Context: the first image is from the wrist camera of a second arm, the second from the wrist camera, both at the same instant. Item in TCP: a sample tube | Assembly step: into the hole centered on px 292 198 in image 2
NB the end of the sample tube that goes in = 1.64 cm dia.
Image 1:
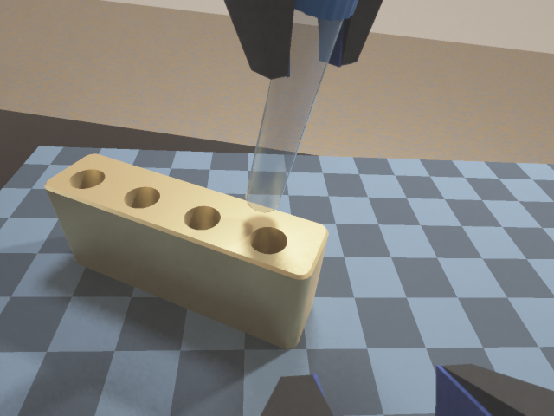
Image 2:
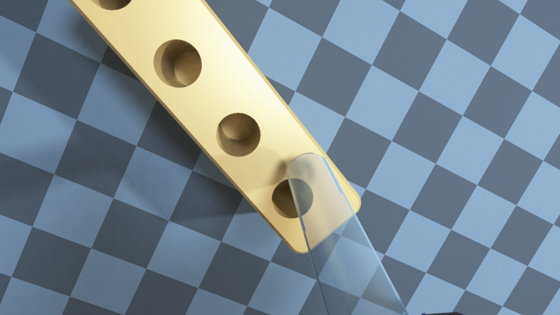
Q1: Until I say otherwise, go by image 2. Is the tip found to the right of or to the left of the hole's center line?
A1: right

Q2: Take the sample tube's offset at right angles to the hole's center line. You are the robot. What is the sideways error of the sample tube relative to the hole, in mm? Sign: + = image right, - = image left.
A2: +4 mm

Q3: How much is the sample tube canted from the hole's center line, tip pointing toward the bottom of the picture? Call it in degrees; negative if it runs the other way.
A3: -15

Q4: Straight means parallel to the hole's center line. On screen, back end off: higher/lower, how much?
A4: Lower, 15°

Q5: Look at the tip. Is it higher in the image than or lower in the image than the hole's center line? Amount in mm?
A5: 15 mm higher

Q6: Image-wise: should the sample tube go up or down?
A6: Down
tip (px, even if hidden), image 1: (262, 199)
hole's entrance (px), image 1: (268, 240)
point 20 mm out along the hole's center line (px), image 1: (271, 206)
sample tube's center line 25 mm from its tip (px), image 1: (272, 163)
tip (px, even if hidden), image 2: (307, 170)
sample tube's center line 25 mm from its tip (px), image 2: (323, 208)
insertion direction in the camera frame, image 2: [-0.12, -0.20, 0.97]
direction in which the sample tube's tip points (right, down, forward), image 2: [-0.12, -0.45, 0.89]
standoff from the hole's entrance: 12 mm
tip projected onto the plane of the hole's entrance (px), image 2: (302, 164)
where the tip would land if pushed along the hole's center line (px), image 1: (261, 218)
